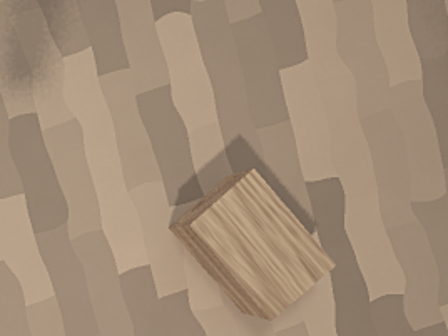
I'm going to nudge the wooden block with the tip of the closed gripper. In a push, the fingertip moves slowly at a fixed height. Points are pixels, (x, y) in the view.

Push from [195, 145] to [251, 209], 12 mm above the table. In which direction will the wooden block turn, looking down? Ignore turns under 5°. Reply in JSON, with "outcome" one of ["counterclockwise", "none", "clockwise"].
{"outcome": "clockwise"}
